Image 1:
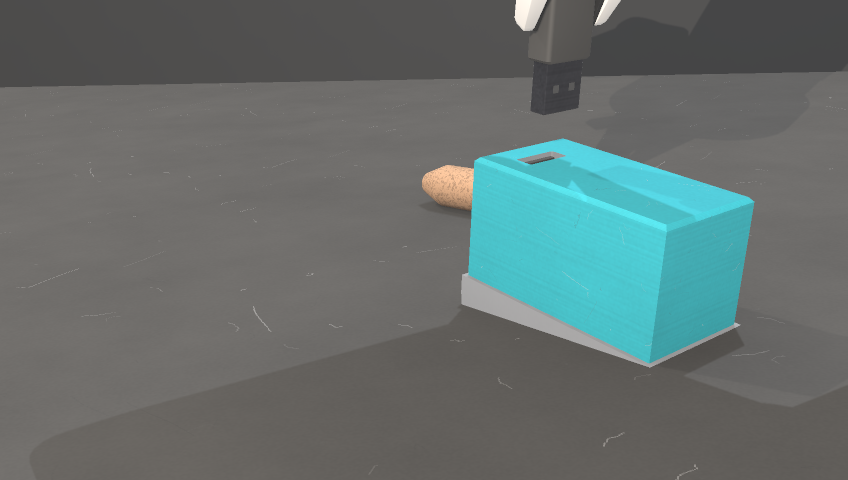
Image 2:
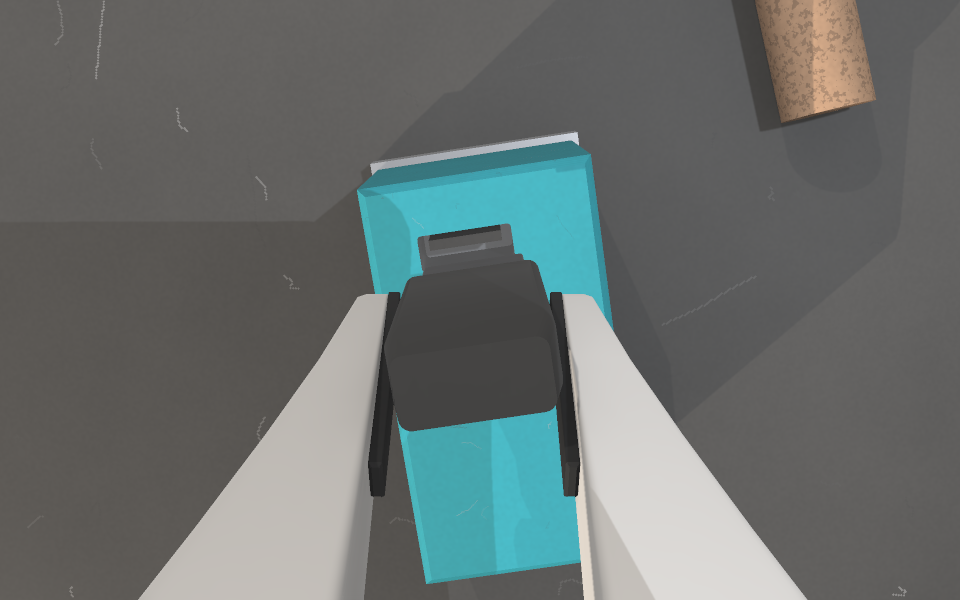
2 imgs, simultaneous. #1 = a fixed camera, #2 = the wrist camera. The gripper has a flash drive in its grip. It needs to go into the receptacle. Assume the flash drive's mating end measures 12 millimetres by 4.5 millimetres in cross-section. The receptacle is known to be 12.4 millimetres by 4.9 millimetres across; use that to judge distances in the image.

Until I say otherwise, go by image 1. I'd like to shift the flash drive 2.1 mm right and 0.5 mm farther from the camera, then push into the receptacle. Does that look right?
Not yet. That move goes the wrong way. Shift the flash drive 2.1 mm left and 0.5 mm farther from the camera. Then guide it straight in.

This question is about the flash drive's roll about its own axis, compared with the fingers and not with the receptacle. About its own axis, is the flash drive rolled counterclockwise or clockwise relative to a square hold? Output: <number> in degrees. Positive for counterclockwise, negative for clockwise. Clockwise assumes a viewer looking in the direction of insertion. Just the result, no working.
+9
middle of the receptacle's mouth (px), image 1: (541, 157)
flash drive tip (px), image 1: (554, 109)
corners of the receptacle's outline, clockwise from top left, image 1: (516, 159), (552, 151), (566, 155), (530, 164)
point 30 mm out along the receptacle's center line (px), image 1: (551, 31)
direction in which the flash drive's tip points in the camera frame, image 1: [-0.03, 0.93, 0.38]
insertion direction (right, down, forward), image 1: [-0.03, 0.93, 0.38]
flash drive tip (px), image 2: (475, 278)
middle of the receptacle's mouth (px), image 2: (466, 248)
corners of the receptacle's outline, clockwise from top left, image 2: (416, 237), (510, 222), (515, 259), (422, 273)
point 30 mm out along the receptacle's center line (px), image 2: (462, 294)
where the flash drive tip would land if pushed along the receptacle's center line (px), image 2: (476, 261)
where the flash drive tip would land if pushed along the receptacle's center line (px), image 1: (550, 159)

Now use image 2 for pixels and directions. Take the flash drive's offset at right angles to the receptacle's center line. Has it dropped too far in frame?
Yes

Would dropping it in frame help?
No
